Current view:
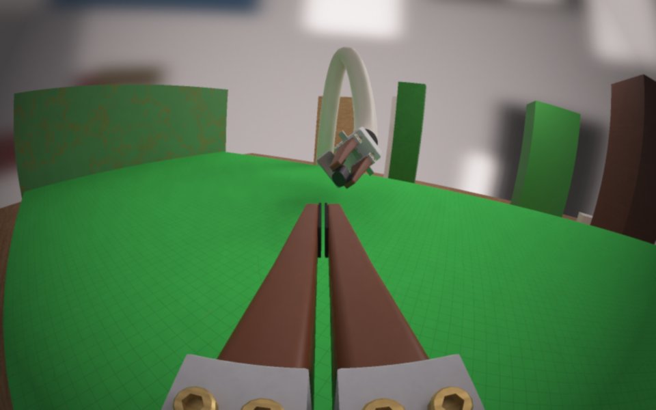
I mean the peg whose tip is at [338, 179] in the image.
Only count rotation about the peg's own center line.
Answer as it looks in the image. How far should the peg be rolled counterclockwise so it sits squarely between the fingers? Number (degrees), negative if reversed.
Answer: 8
